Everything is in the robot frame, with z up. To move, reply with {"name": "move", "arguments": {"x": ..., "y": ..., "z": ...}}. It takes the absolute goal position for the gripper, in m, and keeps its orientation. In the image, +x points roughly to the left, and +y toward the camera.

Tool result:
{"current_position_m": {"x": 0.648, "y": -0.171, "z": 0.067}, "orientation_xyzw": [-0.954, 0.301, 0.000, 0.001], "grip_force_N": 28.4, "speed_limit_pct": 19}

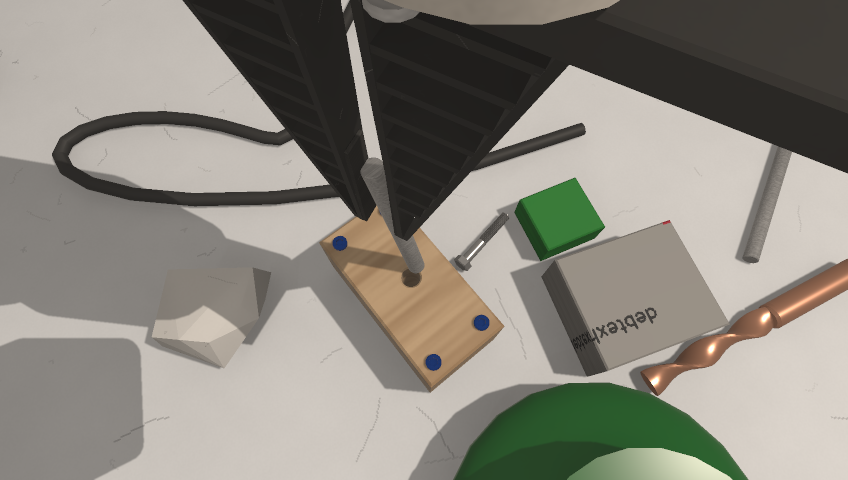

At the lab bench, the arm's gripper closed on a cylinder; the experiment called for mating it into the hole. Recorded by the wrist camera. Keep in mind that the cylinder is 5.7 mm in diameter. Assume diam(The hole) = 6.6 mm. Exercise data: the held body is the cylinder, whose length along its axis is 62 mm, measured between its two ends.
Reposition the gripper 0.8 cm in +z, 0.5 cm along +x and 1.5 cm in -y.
{"name": "move", "arguments": {"x": 0.653, "y": -0.186, "z": 0.075}}
